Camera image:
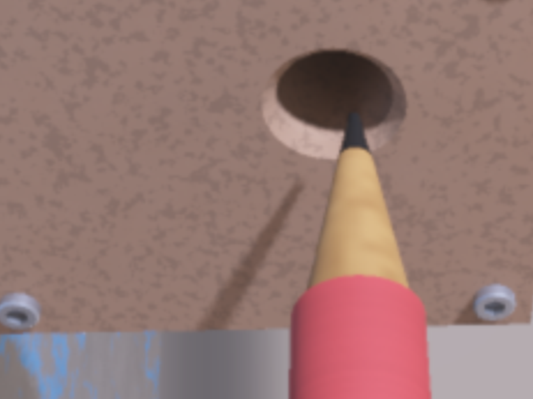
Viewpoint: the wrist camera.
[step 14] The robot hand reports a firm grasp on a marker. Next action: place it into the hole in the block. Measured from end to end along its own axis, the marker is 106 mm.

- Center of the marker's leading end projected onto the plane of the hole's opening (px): (353, 96)
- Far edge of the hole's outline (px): (335, 149)

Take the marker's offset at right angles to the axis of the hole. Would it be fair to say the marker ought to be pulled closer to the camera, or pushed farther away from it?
pushed

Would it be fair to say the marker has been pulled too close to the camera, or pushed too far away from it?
pulled
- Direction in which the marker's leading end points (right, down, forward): [-0.04, -0.72, 0.69]
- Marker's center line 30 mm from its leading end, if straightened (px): (357, 325)

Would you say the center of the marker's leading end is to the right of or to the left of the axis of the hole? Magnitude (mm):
Right, 2.2 mm

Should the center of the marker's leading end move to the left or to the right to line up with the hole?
Left
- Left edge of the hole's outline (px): (275, 106)
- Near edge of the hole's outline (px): (333, 58)
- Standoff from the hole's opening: 3.4 mm
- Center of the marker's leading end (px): (353, 116)
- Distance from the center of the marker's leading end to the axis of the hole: 2.5 mm
